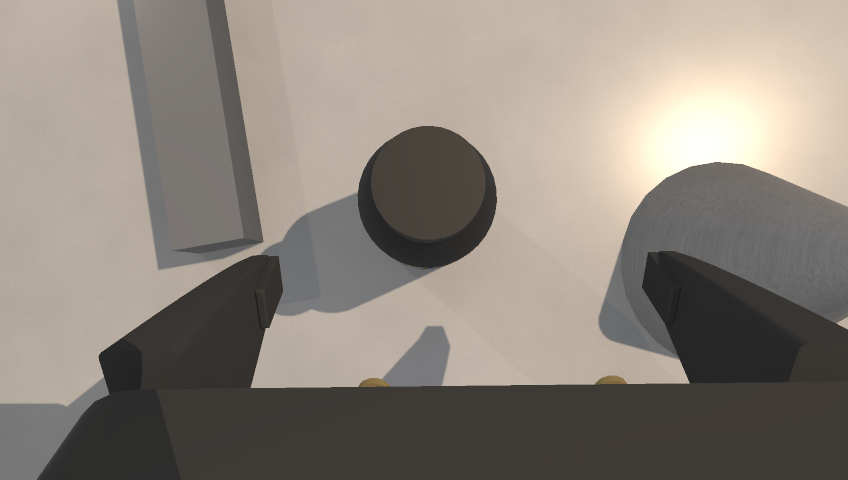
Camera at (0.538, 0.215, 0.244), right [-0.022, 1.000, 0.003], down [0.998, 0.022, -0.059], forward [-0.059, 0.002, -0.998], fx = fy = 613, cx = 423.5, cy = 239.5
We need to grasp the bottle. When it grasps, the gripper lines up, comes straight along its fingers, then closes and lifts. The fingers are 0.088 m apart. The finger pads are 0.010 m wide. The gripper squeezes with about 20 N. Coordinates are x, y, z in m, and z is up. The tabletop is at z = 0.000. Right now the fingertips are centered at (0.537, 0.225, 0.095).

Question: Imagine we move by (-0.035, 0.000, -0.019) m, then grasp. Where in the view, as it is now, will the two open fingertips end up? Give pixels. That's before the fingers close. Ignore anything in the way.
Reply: (299, 147) and (618, 144)

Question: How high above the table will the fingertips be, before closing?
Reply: 0.077 m

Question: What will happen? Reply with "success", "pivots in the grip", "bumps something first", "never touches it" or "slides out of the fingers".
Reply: success

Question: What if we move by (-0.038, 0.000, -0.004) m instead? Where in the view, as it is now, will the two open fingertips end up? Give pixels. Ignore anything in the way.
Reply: (290, 122) and (638, 118)

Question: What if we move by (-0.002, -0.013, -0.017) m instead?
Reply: (249, 264) and (574, 261)

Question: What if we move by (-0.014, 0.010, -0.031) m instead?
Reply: (339, 228) and (638, 225)
